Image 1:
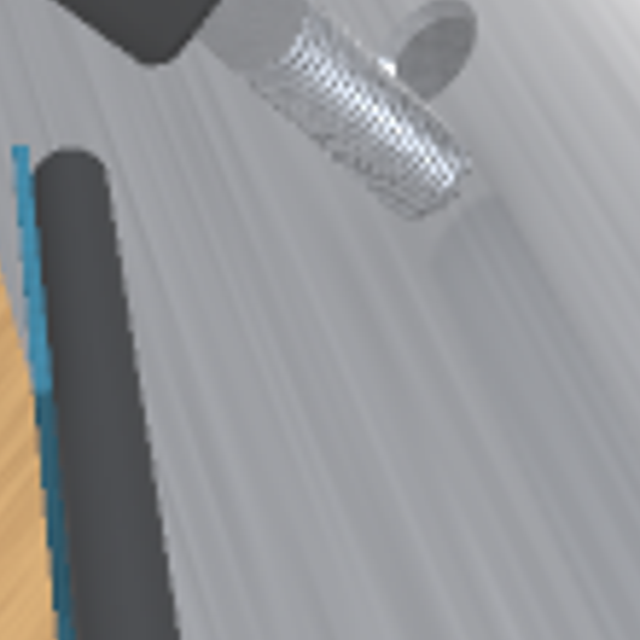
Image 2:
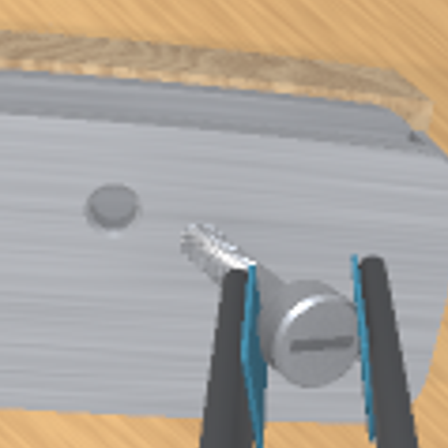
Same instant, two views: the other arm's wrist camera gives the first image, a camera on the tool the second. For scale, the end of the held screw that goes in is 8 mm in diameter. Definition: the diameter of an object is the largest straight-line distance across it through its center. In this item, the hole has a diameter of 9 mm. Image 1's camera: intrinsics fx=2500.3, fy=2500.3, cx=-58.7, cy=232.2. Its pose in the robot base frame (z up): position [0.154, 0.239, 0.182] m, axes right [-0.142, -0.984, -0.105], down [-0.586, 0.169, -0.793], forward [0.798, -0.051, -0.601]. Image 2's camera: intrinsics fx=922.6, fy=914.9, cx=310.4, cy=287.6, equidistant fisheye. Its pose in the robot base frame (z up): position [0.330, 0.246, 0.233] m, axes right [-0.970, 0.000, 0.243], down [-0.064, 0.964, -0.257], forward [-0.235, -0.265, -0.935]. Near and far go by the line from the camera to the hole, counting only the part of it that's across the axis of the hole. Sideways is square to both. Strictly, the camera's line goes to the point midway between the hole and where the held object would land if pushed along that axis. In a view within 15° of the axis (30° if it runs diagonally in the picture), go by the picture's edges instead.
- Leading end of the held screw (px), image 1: (424, 174)
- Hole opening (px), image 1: (422, 54)
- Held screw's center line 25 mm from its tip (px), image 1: (272, 33)
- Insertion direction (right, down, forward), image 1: [0.72, 0.49, 0.49]
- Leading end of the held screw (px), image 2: (198, 240)
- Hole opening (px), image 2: (113, 211)
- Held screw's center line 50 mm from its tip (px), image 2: (314, 337)
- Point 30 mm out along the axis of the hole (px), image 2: (112, 275)
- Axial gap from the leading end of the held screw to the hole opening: 3.5 mm
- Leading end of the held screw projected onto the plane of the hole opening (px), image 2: (197, 234)
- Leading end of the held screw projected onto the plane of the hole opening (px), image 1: (452, 196)
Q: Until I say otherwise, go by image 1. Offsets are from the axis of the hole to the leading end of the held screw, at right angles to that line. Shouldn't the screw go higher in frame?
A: Yes
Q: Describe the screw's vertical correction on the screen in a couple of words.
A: Move it up
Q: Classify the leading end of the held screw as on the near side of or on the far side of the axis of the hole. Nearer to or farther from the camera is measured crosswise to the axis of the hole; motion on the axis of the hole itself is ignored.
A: Near side
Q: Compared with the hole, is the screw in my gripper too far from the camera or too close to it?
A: It's too close to the camera.
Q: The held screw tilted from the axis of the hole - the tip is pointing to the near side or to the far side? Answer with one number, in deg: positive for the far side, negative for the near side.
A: +16
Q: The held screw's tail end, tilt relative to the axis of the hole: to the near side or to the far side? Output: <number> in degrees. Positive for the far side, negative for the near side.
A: -16
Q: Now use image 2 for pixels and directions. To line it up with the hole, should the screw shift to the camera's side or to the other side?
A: the camera's side
